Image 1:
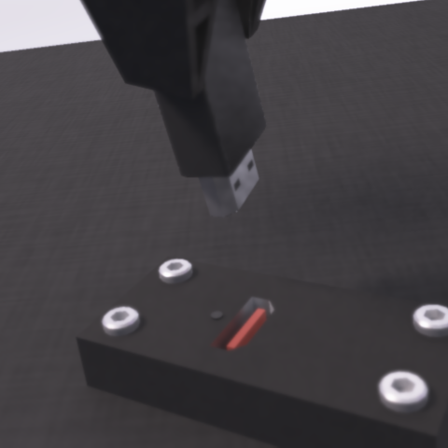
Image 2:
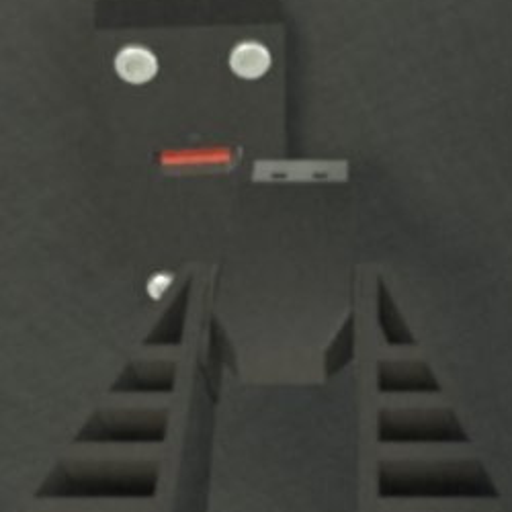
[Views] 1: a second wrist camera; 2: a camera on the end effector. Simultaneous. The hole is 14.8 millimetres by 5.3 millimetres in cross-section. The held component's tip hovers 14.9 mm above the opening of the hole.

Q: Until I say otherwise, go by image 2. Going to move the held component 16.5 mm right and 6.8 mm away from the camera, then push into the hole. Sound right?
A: No. That move goes the wrong way. Tilt the held component's tail end 10.3 degrees right and 3.7 degrees away from the camera, pivoting on its leading end. Twist it 3.2 degrees clockwise, as seen from its tail end. Move the held component 16.5 mm left and 6.8 mm away from the camera. Then push it straight in.

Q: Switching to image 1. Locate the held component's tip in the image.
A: x=238, y=194

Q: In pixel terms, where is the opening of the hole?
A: x=246, y=323

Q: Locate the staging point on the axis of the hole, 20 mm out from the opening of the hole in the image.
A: x=232, y=212

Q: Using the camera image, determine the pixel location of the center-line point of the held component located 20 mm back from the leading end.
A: x=209, y=94

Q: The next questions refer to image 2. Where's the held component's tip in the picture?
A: x=302, y=171

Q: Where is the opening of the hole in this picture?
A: x=196, y=162

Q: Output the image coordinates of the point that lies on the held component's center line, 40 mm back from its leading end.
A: x=282, y=356

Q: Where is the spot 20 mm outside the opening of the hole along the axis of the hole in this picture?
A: x=202, y=239

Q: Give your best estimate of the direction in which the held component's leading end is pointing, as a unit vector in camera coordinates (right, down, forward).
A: [0.00, -0.65, 0.76]

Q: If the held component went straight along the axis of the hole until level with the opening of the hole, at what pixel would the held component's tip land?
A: x=291, y=117

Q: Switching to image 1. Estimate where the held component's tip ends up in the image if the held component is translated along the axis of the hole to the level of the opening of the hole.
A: x=246, y=267

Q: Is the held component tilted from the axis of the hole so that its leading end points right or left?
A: right

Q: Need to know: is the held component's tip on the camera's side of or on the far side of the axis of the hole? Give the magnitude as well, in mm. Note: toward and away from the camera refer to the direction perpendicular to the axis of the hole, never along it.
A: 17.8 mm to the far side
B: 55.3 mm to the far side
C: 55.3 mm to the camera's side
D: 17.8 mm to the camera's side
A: A

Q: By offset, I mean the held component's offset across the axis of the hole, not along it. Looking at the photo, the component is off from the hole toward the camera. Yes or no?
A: No
